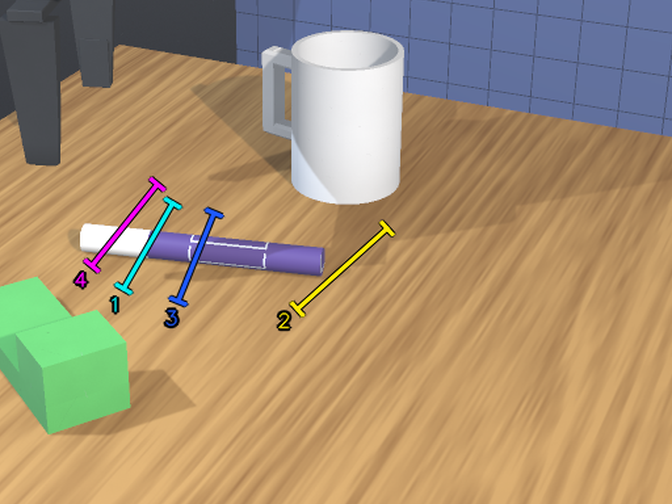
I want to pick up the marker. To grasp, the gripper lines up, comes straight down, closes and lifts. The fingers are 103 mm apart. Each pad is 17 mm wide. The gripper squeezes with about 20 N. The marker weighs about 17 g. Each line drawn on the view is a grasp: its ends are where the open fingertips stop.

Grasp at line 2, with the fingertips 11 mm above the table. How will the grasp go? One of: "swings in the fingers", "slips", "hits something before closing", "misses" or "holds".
misses
